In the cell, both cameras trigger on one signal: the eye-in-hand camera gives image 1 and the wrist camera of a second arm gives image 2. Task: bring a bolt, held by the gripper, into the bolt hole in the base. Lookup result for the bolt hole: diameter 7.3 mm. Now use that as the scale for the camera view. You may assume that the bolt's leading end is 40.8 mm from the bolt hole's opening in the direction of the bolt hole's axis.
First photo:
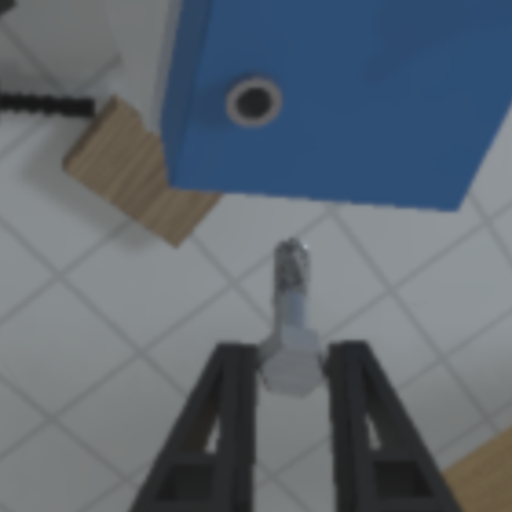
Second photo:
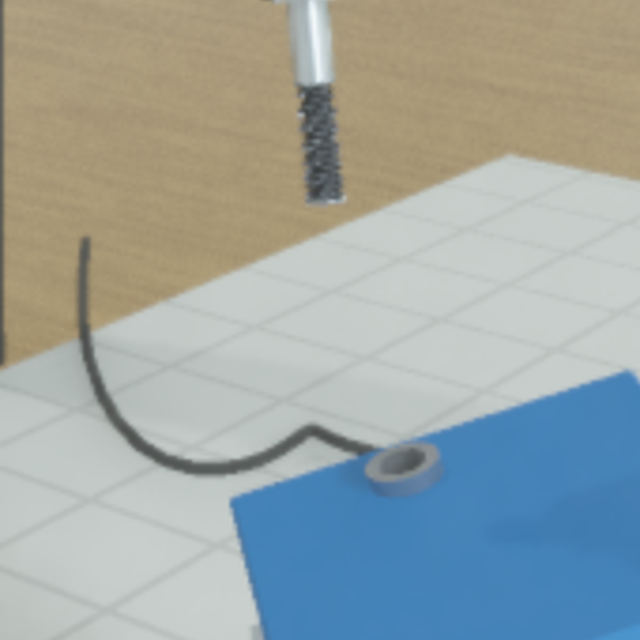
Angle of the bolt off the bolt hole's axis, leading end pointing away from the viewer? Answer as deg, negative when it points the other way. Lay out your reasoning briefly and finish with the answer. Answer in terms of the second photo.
If it were straight, the bolt would be seen about 71° from end-on
It's seen about 85° from end-on
Its rear end leans 85 - 71 = 14° away from the viewer, so its leading end points toward the viewer
Answer: -14
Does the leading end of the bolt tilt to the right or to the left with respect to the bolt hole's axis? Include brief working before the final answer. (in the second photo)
Leading end at (326, 202)
20 mm back along its center line: (312, 59)
If it were straight, that would be at (288, 69)
The difference has a component of 26.1 px to the right
At about 7.2 px/mm, that's 26.1 / 7.2 = 3.6 mm
Its rear end leans asin(3.6 / 20) = 10° that way, so its leading end points to the left
Answer: left
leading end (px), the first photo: (290, 252)
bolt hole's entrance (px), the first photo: (254, 103)
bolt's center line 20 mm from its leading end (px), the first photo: (291, 320)
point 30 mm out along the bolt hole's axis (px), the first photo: (280, 208)
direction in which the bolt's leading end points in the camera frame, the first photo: [-0.01, -0.64, 0.77]
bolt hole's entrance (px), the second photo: (402, 461)
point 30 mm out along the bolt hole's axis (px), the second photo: (347, 271)
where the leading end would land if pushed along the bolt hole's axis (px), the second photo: (400, 462)
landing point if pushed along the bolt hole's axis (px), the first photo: (254, 104)
